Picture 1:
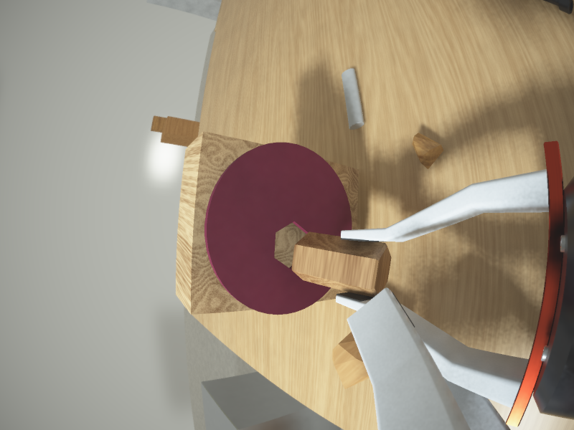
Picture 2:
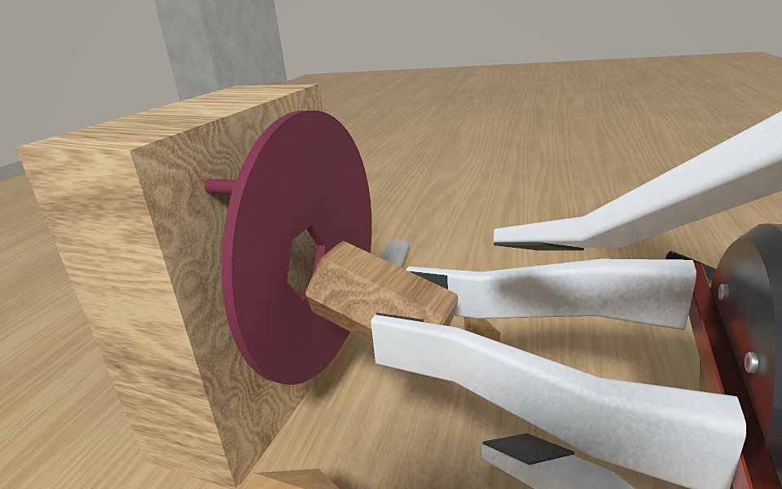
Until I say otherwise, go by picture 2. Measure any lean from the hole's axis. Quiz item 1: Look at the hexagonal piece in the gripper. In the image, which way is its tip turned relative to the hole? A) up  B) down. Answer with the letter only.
A
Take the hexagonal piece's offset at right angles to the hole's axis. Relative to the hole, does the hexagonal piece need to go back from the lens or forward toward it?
Back from the lens, 3.7 mm.
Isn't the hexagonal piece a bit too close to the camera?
Yes
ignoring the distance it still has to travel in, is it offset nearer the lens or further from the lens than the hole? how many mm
nearer the lens, 3.7 mm
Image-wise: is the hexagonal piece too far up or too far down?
Too far down
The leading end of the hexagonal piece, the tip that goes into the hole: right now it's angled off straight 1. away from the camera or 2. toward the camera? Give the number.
2
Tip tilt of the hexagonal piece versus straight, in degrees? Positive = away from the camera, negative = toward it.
-6°
